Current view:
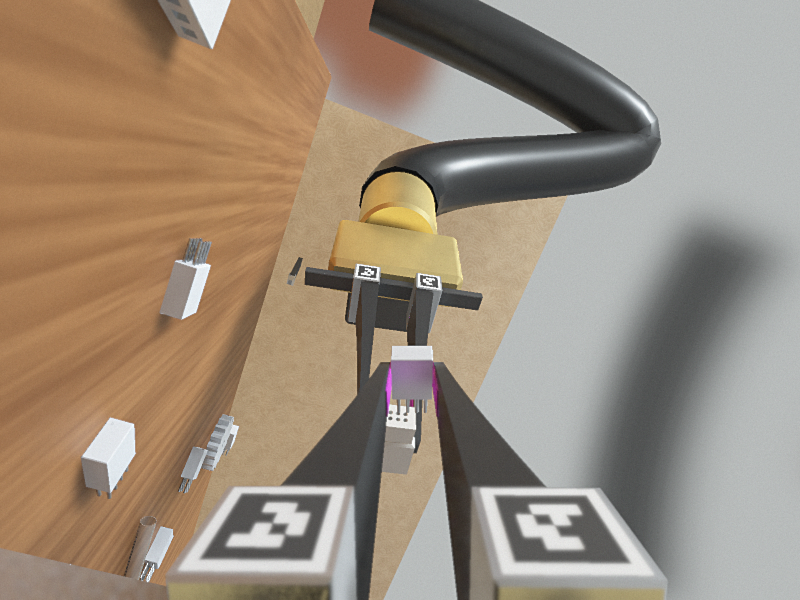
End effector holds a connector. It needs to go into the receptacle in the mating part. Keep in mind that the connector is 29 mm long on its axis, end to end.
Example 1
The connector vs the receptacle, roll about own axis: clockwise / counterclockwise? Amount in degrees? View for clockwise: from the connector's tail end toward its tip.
Clockwise, 1 degree
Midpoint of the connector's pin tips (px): [412, 408]
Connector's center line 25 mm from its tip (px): [411, 361]
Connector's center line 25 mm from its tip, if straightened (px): [424, 361]
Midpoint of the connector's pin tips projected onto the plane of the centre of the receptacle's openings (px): [402, 445]
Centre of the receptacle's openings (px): [394, 415]
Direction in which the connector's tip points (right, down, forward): [0.02, 0.83, 0.56]

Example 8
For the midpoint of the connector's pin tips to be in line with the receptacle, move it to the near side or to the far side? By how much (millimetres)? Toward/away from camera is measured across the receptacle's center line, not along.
Far side, 15 mm

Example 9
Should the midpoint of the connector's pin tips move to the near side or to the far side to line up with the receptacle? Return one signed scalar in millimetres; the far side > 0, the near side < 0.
15

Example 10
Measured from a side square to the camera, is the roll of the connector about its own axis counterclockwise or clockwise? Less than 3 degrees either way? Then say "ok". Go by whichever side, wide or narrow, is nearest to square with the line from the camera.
ok

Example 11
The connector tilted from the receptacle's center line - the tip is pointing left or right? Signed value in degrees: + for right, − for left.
11

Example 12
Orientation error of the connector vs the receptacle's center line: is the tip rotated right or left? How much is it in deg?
Right, 11 degrees
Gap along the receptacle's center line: 23 mm
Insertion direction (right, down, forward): [-0.17, 0.82, 0.55]

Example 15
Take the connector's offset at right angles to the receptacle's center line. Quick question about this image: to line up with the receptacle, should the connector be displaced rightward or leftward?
It should be displaced leftward.

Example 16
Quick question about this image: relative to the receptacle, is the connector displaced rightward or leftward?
It's displaced rightward.
